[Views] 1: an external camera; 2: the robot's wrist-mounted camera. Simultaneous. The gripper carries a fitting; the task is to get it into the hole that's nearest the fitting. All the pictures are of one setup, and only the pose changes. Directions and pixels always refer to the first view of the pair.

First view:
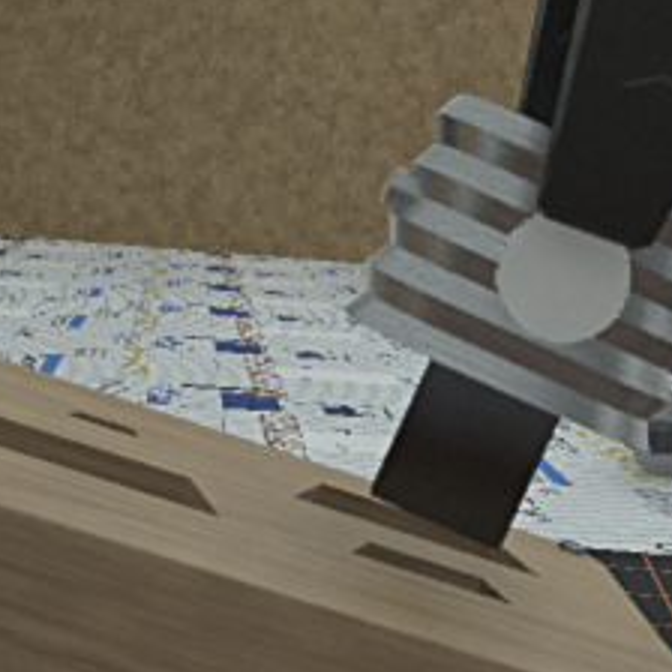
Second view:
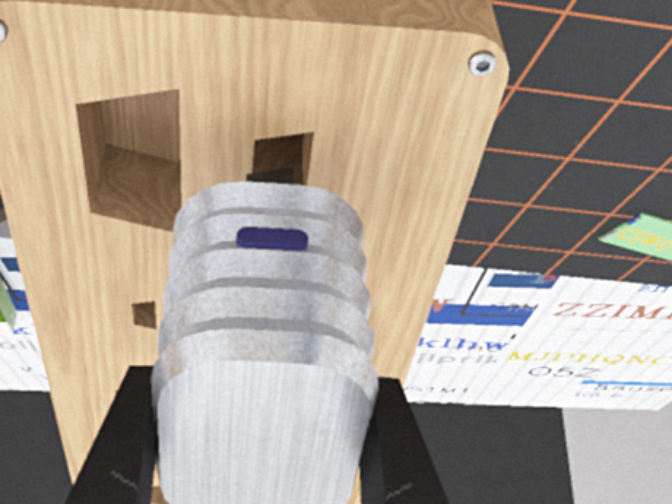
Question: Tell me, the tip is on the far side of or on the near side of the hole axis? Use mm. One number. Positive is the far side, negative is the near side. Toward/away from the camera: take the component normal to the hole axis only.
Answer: +2.0

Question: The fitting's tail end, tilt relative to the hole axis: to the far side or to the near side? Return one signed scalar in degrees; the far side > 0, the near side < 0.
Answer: +1

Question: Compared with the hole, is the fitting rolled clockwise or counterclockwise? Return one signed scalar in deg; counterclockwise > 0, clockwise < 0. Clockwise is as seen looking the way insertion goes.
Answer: 0

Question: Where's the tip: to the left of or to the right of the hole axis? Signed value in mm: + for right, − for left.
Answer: -2.2

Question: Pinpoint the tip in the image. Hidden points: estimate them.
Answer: [430, 516]

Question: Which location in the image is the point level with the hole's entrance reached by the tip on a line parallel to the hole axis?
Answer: [415, 561]

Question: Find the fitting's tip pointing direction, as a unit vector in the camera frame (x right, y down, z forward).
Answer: [-0.42, 0.91, 0.00]

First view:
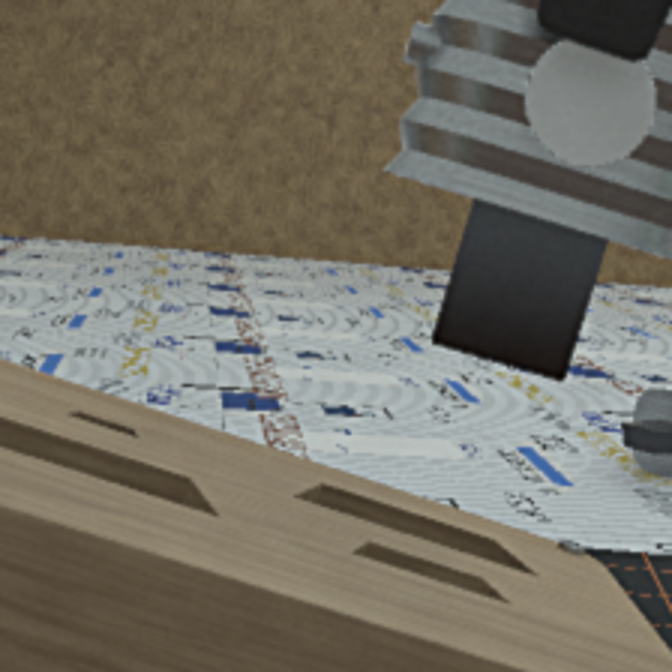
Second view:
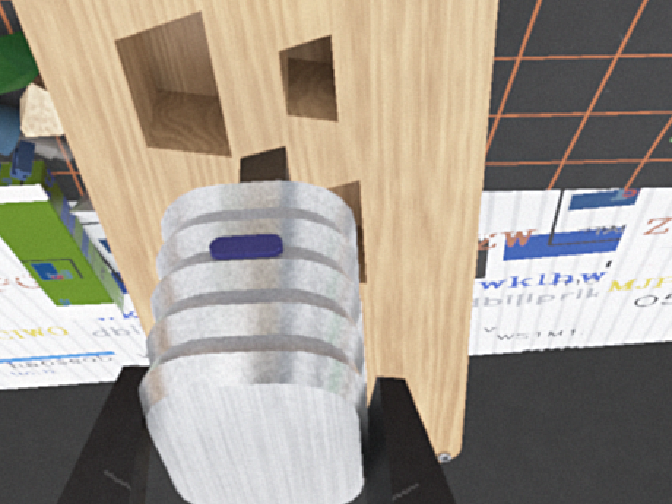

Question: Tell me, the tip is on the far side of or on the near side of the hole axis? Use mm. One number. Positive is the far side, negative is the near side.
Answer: +7.8

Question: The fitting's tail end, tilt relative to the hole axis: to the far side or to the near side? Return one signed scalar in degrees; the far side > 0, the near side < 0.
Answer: 0

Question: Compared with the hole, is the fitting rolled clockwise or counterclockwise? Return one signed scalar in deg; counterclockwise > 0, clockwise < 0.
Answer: -1

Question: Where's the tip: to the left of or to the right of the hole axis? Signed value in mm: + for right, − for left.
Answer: -1.2

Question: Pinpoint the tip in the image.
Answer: [493, 360]

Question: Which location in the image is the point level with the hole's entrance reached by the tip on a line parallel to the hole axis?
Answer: [424, 555]

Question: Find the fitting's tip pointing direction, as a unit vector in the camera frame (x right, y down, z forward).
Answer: [-0.29, 0.96, 0.01]

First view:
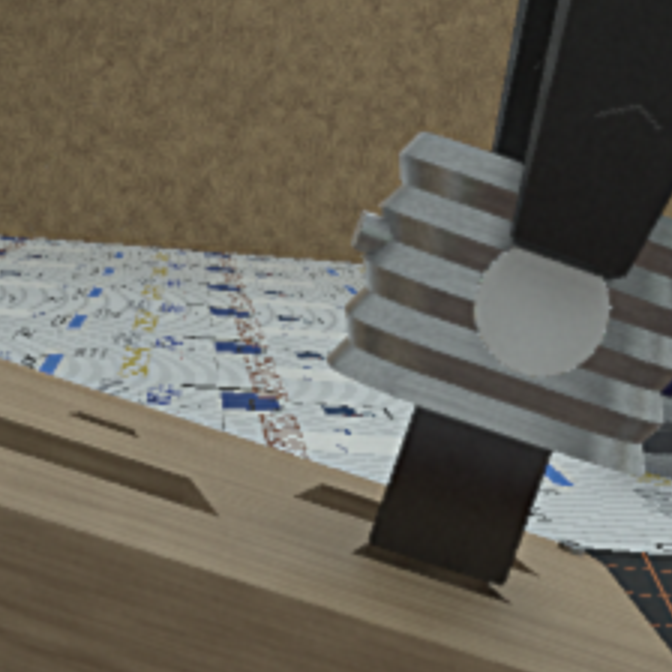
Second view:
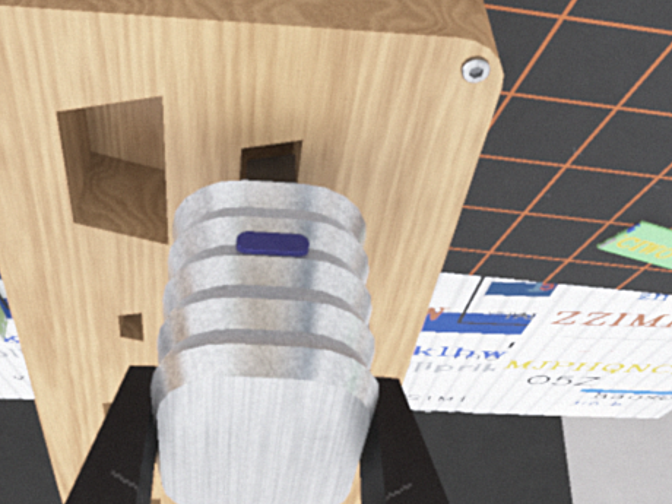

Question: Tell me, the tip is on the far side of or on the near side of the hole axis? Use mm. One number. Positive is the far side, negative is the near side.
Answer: 0.0

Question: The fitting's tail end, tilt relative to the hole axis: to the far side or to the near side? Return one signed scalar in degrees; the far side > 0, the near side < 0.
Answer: 0

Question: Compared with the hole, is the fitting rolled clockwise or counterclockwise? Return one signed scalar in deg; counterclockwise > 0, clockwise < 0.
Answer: 0

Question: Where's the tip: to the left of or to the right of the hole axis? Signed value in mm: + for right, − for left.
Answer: 0.0

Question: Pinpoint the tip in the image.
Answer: [432, 558]

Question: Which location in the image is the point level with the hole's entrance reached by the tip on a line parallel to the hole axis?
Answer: [429, 569]

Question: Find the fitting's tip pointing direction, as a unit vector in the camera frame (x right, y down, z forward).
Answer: [-0.33, 0.94, 0.01]
